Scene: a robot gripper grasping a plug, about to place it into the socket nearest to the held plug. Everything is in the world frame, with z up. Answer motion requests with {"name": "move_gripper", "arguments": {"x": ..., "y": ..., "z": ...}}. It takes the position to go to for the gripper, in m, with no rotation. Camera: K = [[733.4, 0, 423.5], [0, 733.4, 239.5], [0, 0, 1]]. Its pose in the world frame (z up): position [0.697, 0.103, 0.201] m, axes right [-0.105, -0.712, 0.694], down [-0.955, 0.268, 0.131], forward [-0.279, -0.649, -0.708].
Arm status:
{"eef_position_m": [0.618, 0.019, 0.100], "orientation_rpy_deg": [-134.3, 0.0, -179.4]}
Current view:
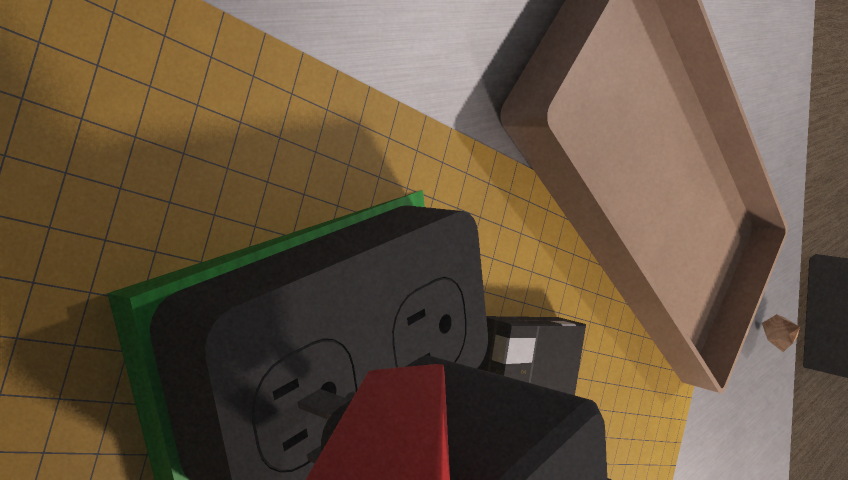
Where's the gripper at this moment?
[0.618, 0.019, 0.100]

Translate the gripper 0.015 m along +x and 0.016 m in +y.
{"name": "move_gripper", "arguments": {"x": 0.633, "y": 0.035, "z": 0.100}}
